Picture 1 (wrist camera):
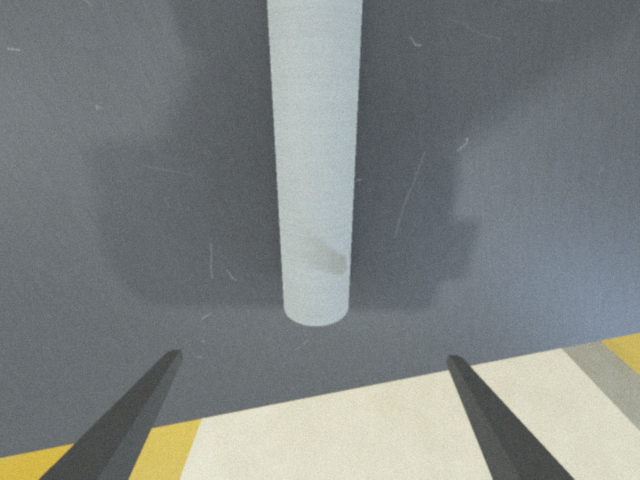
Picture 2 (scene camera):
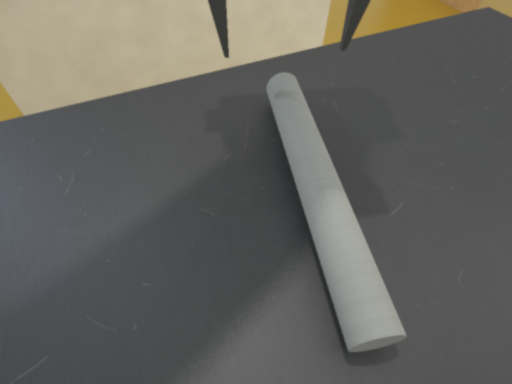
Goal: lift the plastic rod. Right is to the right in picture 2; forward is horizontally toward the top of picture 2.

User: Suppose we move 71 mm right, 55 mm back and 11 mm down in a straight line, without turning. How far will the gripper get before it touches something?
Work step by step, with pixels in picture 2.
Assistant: Path of the gripper's tip: [285, 53] to [391, 111]
Height above the table: 44 mm to 33 mm
Nothing is in the way.
Answer: All the way
